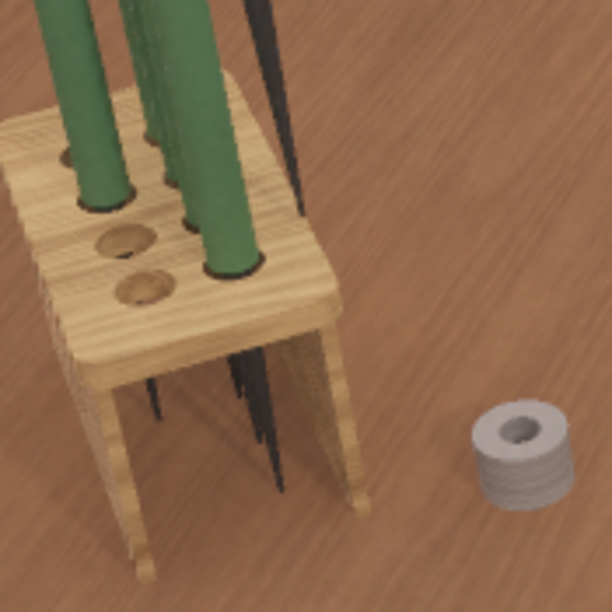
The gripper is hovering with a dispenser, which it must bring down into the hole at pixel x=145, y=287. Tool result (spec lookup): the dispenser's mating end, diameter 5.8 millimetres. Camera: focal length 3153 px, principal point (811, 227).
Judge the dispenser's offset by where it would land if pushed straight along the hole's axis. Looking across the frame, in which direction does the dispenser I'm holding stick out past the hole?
To the right.
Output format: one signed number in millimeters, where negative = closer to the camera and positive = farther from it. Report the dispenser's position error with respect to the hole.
8.7
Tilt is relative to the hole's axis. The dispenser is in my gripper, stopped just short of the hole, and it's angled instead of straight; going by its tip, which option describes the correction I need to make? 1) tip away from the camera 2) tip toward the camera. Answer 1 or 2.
1
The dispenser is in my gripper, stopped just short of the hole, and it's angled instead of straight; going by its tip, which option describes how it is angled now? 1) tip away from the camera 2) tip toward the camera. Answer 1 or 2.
2
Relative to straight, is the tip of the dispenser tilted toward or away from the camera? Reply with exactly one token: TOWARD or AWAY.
TOWARD
